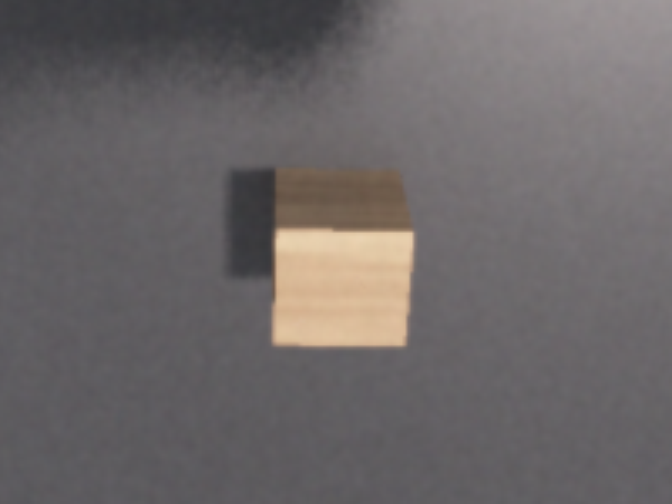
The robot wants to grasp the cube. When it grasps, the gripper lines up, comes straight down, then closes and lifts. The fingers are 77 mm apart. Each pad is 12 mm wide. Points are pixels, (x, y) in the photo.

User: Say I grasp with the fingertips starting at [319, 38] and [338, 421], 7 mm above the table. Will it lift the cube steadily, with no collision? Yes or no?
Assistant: Yes
